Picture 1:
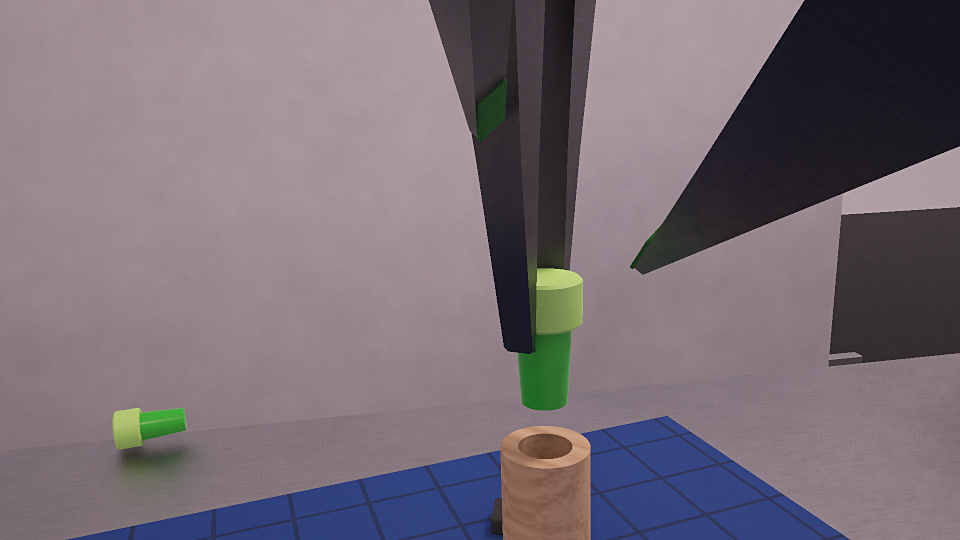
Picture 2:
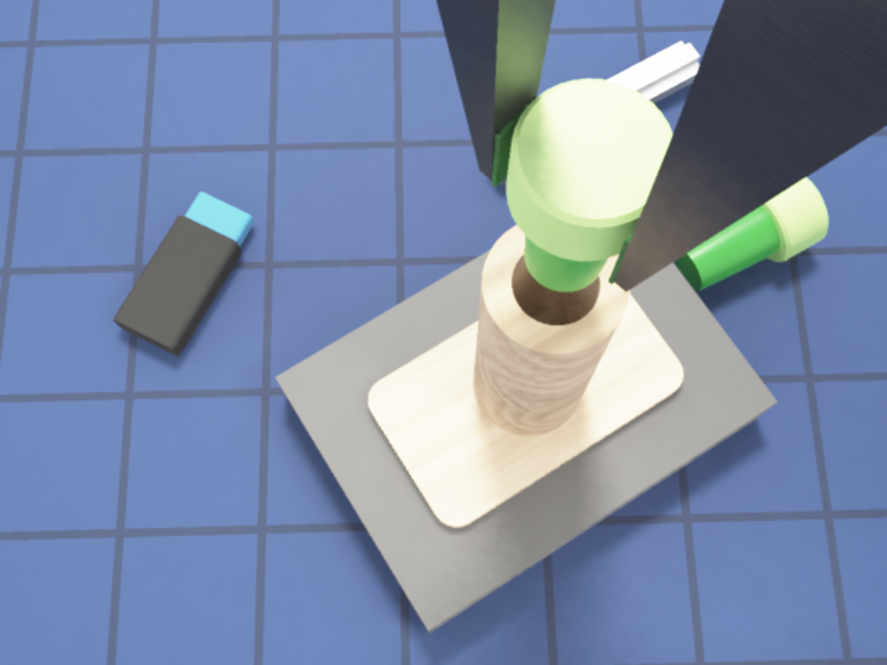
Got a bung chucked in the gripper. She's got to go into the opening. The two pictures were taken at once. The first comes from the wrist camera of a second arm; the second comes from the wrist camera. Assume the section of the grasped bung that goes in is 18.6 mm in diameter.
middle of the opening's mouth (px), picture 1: (545, 445)
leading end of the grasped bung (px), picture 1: (544, 400)
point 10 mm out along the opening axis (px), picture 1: (544, 419)
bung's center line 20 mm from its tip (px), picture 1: (543, 345)
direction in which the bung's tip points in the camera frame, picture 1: [0.03, 0.97, 0.23]
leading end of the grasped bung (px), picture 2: (564, 253)
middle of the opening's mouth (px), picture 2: (555, 283)
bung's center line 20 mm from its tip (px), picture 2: (576, 211)
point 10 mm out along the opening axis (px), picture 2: (560, 266)
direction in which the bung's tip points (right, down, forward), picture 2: [0.00, 0.30, 0.95]
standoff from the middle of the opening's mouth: 16.9 mm
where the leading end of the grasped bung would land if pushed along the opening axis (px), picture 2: (555, 283)
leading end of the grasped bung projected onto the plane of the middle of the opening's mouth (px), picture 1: (544, 445)

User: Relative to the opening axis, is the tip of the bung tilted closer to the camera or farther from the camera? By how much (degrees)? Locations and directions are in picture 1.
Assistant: 0°
